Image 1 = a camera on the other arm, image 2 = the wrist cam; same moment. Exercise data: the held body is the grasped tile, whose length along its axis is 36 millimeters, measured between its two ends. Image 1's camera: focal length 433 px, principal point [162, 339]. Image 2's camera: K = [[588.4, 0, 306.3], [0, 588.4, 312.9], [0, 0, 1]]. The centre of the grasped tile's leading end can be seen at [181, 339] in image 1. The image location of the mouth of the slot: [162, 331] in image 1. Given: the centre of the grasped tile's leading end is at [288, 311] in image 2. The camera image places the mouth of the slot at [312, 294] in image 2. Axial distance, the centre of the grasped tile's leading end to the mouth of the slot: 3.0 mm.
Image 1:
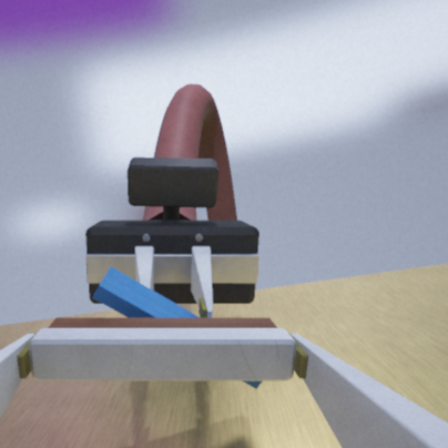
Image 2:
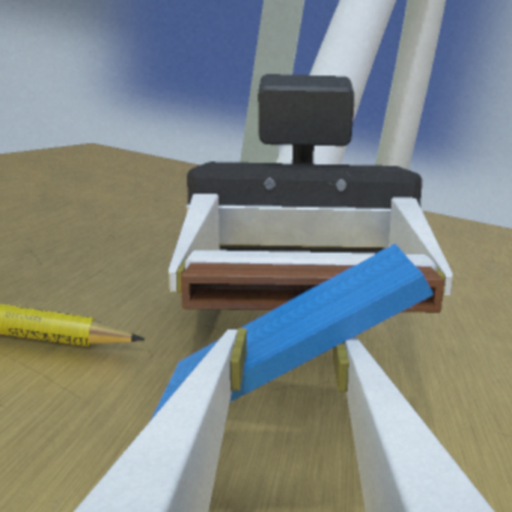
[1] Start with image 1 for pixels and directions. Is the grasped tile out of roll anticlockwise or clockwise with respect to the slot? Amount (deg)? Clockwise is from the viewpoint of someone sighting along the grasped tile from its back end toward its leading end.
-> 30.6° anticlockwise
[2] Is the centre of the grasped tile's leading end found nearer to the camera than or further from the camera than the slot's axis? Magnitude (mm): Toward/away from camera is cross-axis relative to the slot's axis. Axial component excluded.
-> 4.7 mm further
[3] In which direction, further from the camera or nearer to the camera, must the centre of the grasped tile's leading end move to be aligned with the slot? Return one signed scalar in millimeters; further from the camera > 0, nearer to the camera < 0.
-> -4.7
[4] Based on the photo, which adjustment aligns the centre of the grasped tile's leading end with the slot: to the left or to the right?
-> Left
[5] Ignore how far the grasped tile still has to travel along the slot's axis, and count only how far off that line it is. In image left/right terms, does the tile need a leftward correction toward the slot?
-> Yes
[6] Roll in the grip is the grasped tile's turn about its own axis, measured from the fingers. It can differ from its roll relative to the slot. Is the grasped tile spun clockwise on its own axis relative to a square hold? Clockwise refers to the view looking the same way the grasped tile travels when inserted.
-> No
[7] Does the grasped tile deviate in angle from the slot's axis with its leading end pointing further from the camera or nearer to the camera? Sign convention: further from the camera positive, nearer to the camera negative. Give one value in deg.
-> +0.1
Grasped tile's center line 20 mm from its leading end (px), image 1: [179, 322]
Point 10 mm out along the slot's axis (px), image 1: [162, 322]
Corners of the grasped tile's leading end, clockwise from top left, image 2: [179, 361], [395, 243], [403, 259], [189, 375]
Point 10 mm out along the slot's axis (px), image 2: [314, 304]
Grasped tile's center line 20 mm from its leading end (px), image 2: [288, 335]
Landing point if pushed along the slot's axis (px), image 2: [289, 308]
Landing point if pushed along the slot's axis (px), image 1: [181, 342]
